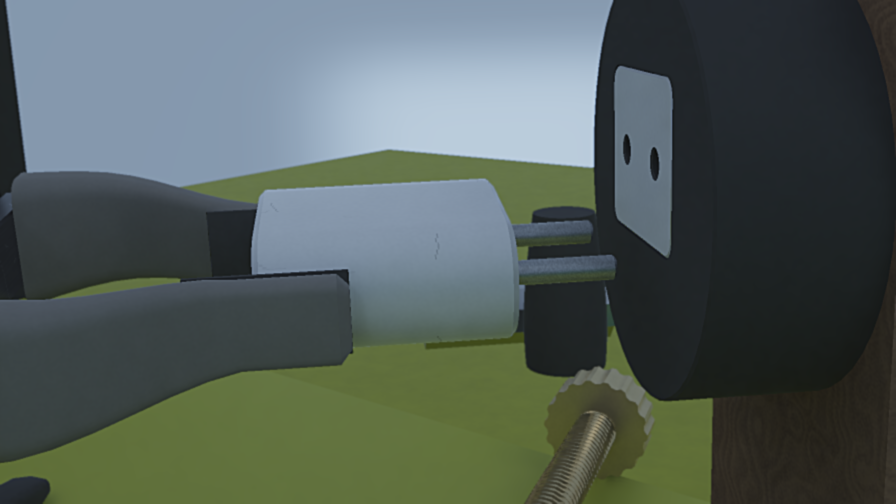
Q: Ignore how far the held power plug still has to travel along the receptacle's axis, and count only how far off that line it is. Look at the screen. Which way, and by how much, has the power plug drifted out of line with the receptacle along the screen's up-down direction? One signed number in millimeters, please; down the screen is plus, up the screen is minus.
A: +17 mm

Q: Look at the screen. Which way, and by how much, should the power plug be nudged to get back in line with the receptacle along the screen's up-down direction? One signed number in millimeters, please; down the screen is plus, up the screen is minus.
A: -17 mm

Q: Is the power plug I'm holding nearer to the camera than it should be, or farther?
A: It's farther than it should be.
